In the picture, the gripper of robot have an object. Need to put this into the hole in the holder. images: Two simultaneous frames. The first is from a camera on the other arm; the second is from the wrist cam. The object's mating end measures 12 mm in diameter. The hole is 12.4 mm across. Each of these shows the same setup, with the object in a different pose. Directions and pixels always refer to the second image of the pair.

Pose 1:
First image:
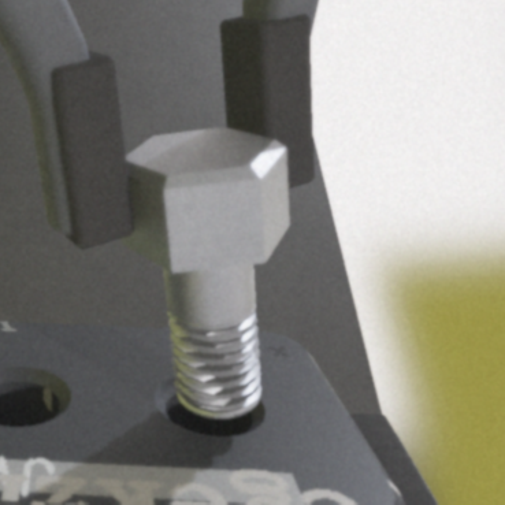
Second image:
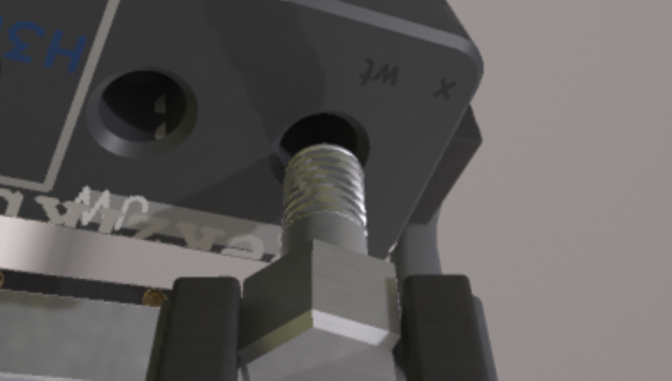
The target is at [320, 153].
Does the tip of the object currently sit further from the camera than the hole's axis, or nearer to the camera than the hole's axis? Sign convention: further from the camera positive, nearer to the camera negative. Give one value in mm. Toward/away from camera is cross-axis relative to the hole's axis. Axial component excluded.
1.7

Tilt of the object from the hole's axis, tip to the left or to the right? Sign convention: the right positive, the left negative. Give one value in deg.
10

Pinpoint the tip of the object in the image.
[323, 173]

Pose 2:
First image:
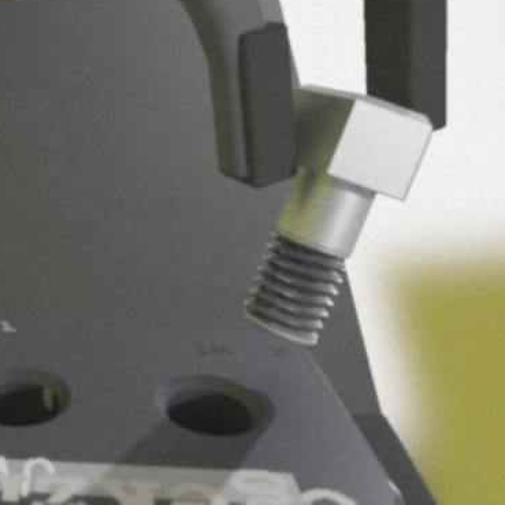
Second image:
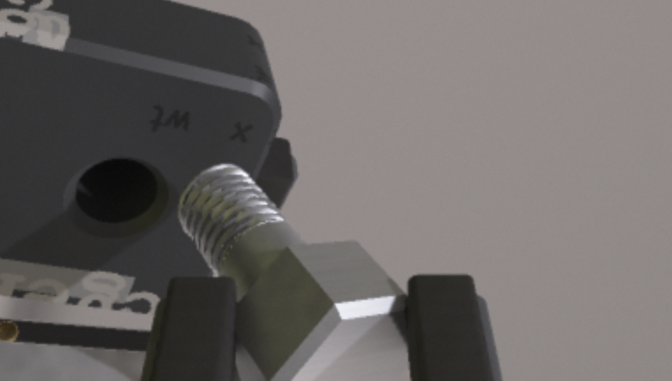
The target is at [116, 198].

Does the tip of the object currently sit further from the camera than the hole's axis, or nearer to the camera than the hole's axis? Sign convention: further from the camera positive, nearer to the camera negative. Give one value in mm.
-4.4

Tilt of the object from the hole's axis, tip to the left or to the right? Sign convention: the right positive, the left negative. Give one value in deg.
-20

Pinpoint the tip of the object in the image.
[213, 197]

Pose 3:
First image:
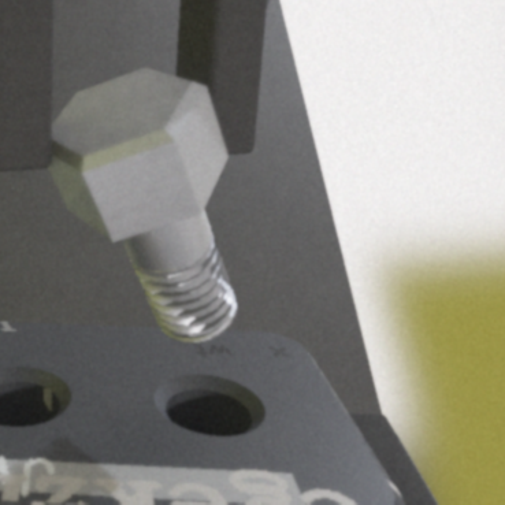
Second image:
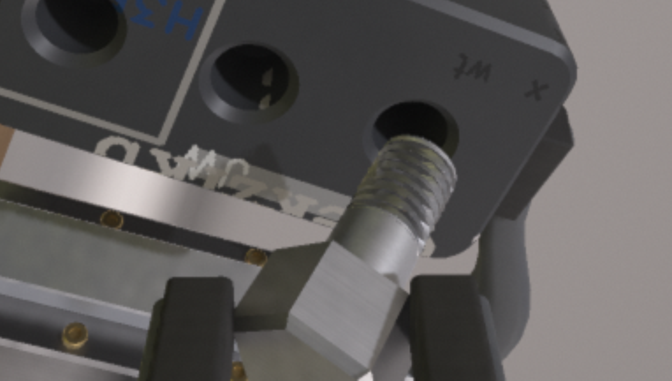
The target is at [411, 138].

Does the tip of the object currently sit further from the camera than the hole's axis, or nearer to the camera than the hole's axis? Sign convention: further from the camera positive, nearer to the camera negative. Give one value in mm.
-4.6

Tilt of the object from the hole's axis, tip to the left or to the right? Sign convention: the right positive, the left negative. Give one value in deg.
29

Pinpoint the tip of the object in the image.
[419, 164]

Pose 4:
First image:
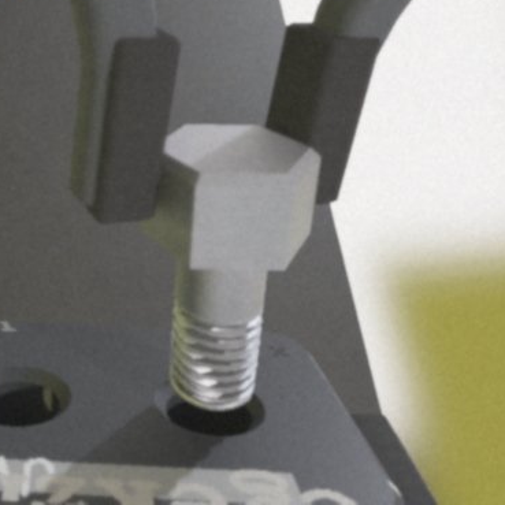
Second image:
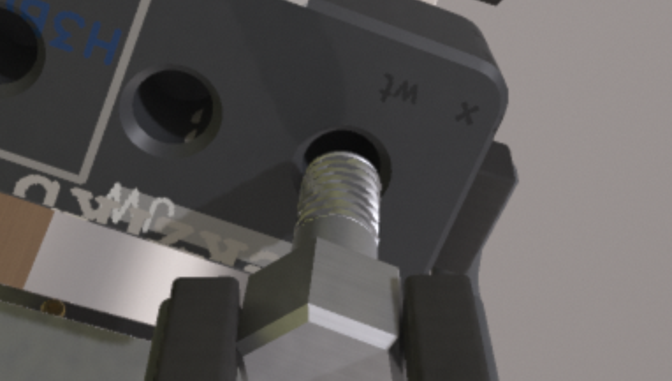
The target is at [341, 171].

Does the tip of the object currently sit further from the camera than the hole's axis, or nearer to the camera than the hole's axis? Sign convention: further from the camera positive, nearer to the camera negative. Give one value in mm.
0.0

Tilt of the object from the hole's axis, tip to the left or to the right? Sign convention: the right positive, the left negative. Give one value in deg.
5

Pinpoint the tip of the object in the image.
[341, 181]
